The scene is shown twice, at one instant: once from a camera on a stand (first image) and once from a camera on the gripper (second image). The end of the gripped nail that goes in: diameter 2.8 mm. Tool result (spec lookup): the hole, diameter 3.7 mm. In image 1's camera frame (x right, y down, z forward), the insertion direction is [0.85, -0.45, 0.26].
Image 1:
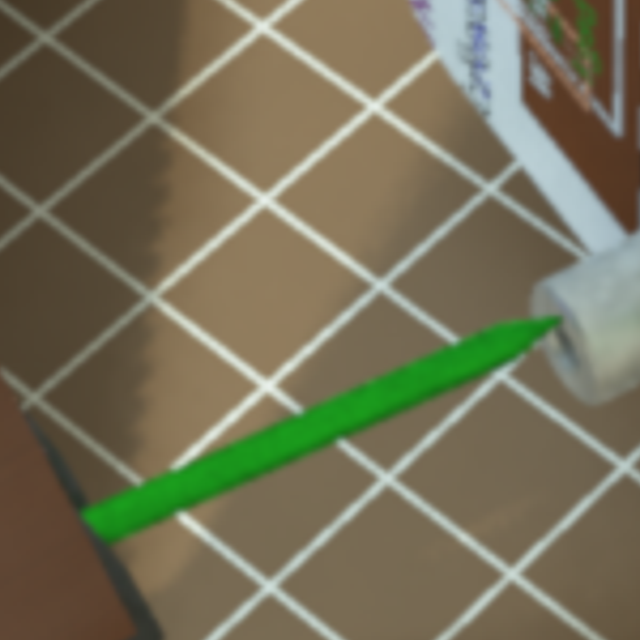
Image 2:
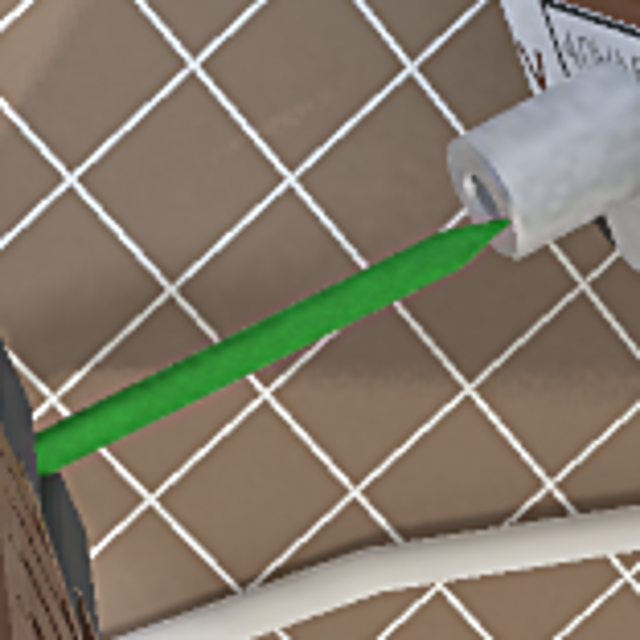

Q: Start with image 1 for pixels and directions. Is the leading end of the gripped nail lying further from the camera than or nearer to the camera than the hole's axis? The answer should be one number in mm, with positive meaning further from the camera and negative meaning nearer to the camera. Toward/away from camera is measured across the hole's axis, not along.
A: -3.4
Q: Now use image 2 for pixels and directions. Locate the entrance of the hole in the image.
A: (482,201)
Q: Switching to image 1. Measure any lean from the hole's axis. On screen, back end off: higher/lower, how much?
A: Higher, 3°
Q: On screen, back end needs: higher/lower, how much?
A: Lower, 3°
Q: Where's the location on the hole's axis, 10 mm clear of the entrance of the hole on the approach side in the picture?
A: (433,414)
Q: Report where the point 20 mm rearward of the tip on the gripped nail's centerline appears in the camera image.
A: (288,440)
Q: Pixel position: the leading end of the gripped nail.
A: (562,317)
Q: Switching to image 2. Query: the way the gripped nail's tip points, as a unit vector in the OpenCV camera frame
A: [0.89, -0.44, 0.08]
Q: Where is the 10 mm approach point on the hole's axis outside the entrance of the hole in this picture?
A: (349,272)
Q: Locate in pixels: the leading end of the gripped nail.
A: (508,220)
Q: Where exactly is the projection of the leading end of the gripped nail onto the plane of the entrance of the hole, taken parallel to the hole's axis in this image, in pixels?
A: (510,219)
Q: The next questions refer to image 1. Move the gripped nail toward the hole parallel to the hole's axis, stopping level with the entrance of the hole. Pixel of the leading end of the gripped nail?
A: (564,316)
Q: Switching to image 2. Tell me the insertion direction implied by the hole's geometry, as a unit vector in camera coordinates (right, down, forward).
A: [0.88, -0.47, 0.05]
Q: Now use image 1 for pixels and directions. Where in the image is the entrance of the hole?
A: (562,347)
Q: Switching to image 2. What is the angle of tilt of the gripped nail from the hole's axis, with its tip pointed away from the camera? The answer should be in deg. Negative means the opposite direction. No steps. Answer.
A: 2
